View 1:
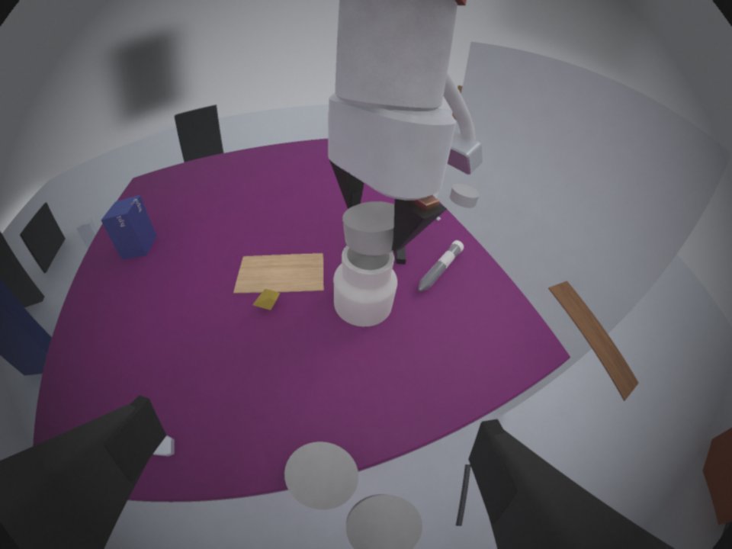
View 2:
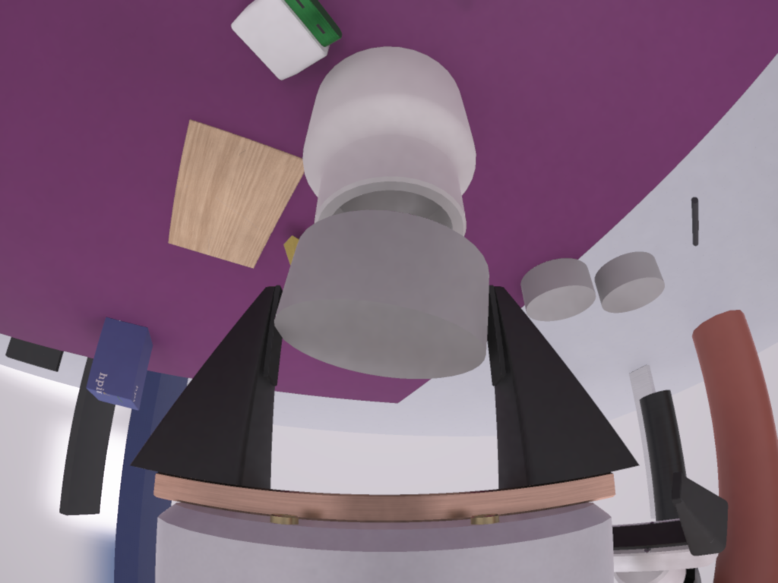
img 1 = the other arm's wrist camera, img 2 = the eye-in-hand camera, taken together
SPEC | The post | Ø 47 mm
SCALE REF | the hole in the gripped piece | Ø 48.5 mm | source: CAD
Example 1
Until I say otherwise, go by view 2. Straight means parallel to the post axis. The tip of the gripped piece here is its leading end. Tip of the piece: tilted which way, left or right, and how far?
8.7° to the right
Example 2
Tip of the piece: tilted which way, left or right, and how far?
8.7° to the right
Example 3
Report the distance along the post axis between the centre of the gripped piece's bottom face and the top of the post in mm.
17.6 mm
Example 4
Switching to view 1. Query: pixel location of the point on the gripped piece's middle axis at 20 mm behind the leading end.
(374,217)
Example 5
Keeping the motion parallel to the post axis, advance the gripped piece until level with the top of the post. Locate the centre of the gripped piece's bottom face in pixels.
(373,252)
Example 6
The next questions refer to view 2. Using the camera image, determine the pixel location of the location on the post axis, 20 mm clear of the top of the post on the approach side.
(390,290)
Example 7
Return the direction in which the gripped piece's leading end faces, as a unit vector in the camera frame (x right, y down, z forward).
[0.15, -0.87, 0.47]
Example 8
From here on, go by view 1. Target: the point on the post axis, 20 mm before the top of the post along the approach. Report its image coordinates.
(370,237)
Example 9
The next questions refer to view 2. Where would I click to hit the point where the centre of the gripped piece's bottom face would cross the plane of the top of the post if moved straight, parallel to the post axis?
(390,222)
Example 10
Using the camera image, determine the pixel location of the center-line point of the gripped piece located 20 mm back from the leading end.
(379,341)
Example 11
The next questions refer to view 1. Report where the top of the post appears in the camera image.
(368,254)
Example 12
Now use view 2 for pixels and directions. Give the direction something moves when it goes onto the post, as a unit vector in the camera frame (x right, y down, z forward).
[0.00, -0.85, 0.52]
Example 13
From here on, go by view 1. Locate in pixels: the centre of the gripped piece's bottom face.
(375,237)
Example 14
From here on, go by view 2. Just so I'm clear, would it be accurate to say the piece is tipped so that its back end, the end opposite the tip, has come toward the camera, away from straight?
No
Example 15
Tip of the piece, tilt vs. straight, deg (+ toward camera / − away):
3.0°
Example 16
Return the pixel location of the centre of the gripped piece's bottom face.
(391,271)
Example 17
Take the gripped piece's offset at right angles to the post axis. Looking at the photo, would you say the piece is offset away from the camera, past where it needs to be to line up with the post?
No
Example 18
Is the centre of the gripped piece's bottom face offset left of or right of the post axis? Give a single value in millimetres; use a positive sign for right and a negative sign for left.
0.1
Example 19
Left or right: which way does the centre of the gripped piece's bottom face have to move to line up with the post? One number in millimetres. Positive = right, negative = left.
-0.1
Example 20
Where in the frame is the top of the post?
(390,234)
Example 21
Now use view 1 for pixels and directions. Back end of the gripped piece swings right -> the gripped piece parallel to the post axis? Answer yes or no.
yes
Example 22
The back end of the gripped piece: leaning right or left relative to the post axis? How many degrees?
left, 8.1 deg
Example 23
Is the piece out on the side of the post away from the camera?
Yes
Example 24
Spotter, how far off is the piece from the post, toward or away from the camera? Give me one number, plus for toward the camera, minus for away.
-4.0 mm
